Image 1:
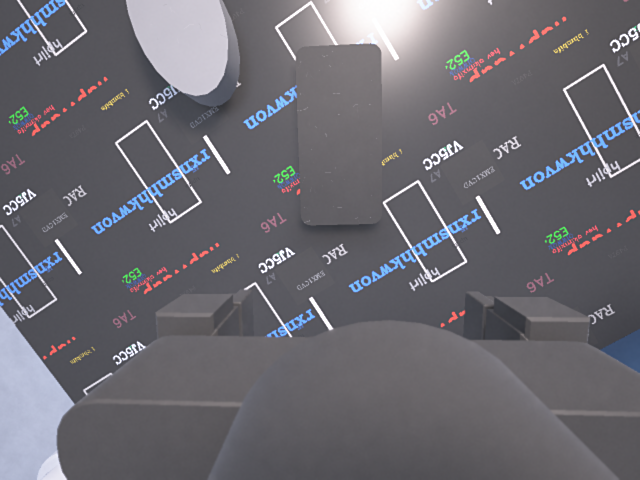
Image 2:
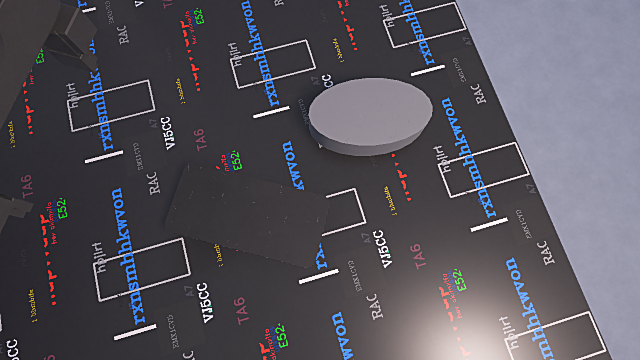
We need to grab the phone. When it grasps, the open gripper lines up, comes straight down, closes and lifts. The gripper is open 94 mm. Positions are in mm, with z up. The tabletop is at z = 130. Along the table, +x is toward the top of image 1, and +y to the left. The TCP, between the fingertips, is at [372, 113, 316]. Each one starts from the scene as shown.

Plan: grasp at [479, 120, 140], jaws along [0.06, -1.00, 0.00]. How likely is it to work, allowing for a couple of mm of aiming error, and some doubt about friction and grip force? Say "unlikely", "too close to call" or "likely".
too close to call

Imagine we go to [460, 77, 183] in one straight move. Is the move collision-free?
Yes

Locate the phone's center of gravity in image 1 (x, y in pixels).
[339, 138]

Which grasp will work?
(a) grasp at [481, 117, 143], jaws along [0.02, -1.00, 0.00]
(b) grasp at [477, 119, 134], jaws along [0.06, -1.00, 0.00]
(b)

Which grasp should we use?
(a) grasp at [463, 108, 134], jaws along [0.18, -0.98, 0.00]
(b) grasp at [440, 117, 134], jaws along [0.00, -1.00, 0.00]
(b)

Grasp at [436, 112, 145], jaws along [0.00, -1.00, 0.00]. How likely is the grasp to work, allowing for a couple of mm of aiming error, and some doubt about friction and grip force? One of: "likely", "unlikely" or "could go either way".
unlikely
